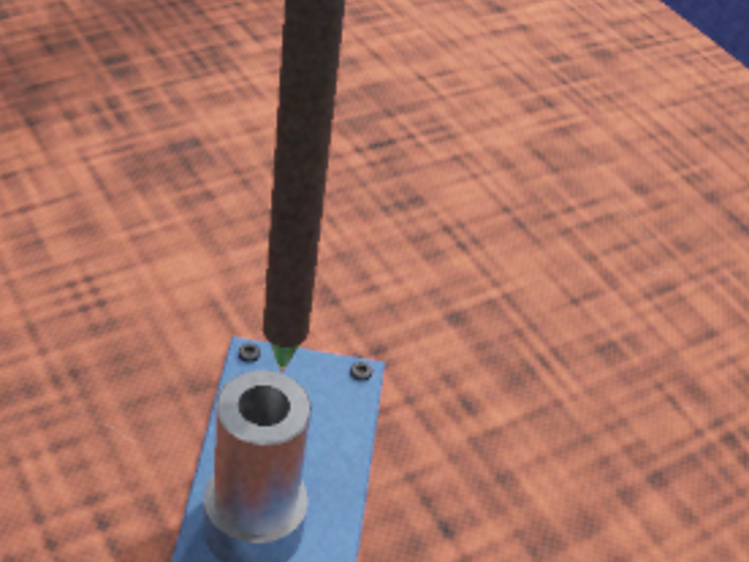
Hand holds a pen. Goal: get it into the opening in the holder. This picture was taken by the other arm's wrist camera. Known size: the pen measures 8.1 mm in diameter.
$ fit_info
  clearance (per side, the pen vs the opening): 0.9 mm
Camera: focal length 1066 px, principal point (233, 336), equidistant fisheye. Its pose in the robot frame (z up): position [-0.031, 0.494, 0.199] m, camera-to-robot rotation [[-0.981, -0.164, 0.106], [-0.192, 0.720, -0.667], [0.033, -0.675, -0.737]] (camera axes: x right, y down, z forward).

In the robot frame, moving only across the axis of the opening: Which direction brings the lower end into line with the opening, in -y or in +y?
+y
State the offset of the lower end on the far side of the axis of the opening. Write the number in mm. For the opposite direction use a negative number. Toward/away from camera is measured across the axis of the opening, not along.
1
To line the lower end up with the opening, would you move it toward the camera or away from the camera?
toward
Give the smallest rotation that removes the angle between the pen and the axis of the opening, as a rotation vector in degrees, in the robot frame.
[0, 0, 0]
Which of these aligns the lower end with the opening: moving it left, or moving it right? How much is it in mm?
left, 3 mm
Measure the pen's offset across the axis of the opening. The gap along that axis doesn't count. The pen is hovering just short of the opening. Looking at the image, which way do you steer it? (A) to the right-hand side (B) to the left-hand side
B
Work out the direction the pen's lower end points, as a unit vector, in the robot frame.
[0.00, -0.01, -1.00]
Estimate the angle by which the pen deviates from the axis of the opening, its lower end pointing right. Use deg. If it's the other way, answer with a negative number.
0
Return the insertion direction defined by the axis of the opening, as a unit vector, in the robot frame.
[0.00, 0.00, -1.00]
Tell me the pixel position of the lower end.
(281, 371)
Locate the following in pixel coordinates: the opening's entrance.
(264, 405)
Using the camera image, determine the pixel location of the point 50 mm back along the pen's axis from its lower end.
(302, 151)
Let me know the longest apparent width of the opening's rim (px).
53 px
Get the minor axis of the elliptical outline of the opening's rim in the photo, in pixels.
41 px
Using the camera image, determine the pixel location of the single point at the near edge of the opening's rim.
(262, 426)
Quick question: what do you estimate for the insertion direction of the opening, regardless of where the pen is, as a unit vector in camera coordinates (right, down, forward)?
[-0.03, 0.67, 0.74]
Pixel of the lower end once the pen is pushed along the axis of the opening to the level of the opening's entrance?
(278, 401)
